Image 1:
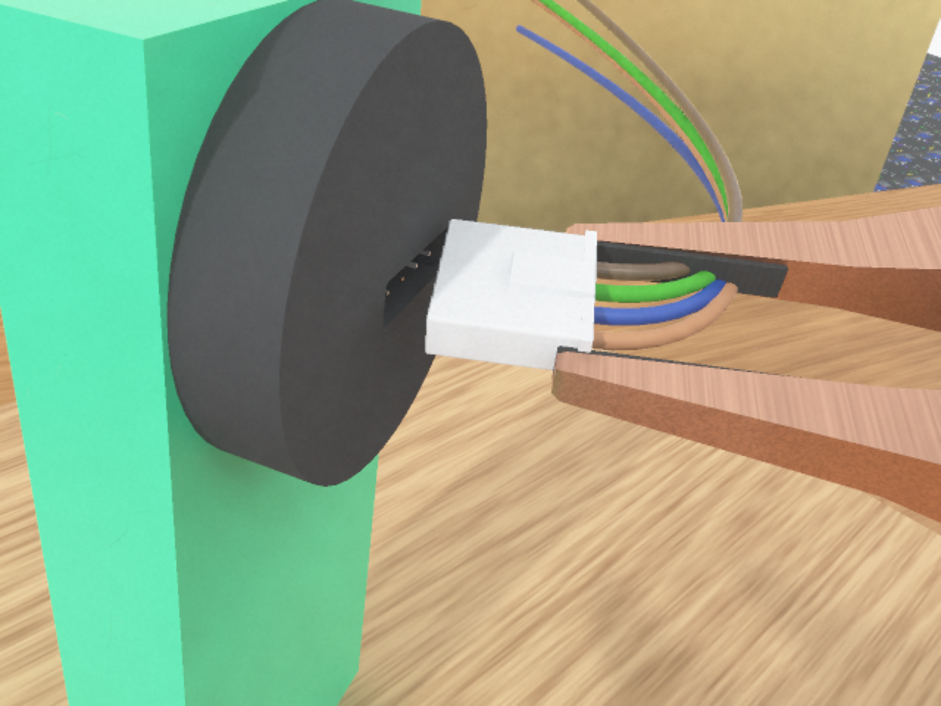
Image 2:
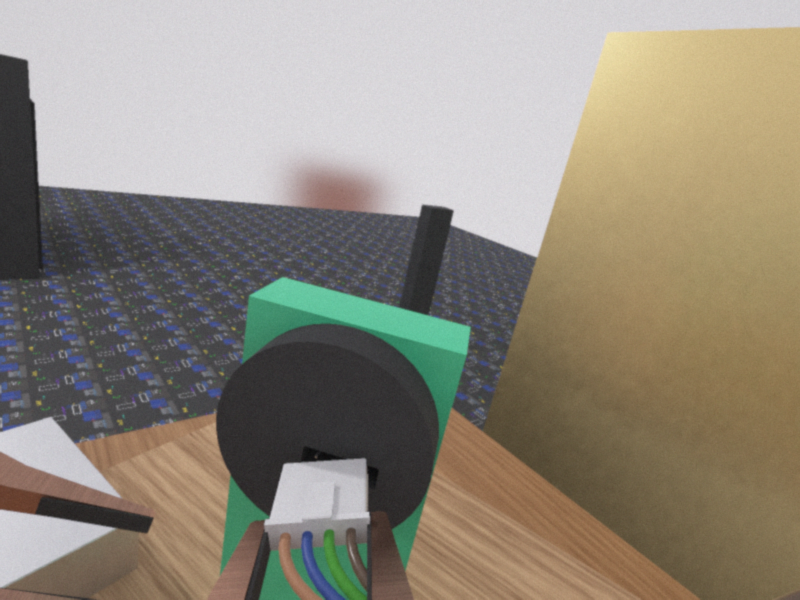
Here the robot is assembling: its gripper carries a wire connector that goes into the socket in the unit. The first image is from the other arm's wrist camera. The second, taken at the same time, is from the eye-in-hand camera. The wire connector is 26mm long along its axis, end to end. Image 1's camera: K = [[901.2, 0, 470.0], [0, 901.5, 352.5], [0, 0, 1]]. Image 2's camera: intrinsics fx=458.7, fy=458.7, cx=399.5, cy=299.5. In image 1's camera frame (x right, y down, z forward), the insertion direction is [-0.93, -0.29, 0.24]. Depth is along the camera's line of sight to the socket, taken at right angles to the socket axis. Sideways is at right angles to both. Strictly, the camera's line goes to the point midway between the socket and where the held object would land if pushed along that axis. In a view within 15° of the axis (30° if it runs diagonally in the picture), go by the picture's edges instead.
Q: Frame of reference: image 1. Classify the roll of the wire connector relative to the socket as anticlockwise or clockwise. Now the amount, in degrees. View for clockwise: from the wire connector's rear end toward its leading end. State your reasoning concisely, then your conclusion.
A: Across its leading end, its midline runs from (437, 301) to (439, 264)
Matched to the socket, that would run from (436, 304) to (439, 260)
So it's rolled about 13° anticlockwise
Answer: Anticlockwise, 13 degrees

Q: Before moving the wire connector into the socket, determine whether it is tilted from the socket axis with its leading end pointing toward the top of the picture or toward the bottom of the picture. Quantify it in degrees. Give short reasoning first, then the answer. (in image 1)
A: Leading end at (438, 283)
20 mm back along its center line: (553, 298)
If it were straight, that would be at (548, 316)
The difference has a component of 18.7 px toward the top of the picture
At about 5.95 px/mm, that's 18.7 / 5.95 = 3.1 mm
Its rear end leans asin(3.1 / 20) = 9° that way, so its leading end points toward the bottom of the picture
Answer: Down, 9 degrees

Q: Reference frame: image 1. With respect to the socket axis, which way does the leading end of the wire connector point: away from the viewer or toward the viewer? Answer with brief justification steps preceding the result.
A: If it were straight, the wire connector would be seen about 73° from end-on
It's seen about 85° from end-on
Its rear end leans 85 - 73 = 12° away from the viewer, so its leading end points toward the viewer
Answer: Toward

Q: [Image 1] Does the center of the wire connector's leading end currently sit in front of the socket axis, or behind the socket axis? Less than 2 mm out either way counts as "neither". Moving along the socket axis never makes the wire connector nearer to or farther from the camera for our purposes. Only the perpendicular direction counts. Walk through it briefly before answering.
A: Image 1: leading end at (438, 283), socket at (417, 274)
Image 2: leading end at (326, 471), socket at (339, 467)
Let g be the gap along the axis, d the offset away from image 1's camera, and s the offset downward in image 1
s ≈ 0.4 mm
In image 1 it looks 3.8 mm out along the axis: 0.95 g + 0.32 d = 3.8
In image 2 it looks -3.2 mm across the axis (right is positive): 0.96 d - 0.28 s = -3.2
Solving: g = 5.1 mm, d = -3.2 mm
Answer: In front
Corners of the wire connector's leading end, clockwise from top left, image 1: (450, 216), (447, 253), (424, 355), (426, 317)
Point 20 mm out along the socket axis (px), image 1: (524, 306)
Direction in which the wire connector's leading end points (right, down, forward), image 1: [-0.99, -0.13, 0.04]
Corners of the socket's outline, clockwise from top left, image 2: (303, 445), (379, 469), (374, 489), (300, 466)
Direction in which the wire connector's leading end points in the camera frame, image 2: [-0.07, -0.30, 0.95]
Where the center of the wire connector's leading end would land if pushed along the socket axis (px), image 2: (331, 462)
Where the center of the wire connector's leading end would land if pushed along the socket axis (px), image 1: (411, 275)

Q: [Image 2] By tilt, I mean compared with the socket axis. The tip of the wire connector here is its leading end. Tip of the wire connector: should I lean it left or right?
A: Right.

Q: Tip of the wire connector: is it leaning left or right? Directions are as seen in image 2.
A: Left.
